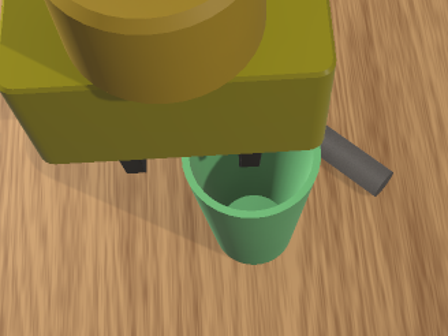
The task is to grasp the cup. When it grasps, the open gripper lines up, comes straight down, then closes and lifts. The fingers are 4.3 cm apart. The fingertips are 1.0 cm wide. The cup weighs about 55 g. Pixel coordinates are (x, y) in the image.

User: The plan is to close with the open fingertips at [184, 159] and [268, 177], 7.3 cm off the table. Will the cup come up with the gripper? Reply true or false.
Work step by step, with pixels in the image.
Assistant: Way in: clear.
The fingers overlap it by 2.4 cm from their tips.
Width at the pads: 0.4 cm
Once gripped, the pads press on it head-on.
Weight: about 55 g
Center of mass: [252, 196], 2.9 cm horizontally from the middle of where it's gripped
The pads can hold that.
Answer: true
